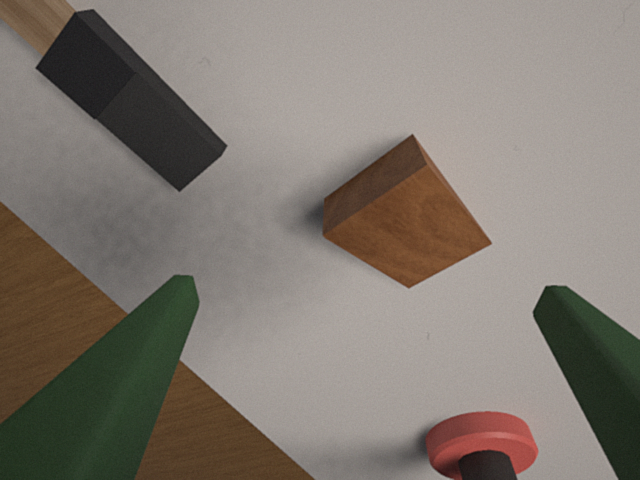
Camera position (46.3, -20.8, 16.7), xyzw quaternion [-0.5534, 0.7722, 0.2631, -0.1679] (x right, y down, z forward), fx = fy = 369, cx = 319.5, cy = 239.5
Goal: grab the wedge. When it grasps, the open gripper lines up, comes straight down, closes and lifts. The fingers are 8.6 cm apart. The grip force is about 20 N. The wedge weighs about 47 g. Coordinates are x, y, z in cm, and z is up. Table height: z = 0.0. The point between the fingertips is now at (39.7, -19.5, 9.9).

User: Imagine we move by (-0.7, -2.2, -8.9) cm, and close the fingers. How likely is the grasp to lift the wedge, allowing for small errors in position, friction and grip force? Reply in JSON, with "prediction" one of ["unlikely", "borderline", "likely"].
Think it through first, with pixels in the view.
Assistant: Open fingertips: (308, 149) and (503, 153)
Their height above the table: 1.0 cm
Way in: clear.
The fingers overlap it by 2.3 cm from their tips.
They meet a corner or a slope.
That's too steep for friction to hold.
Answer: {"prediction": "unlikely"}
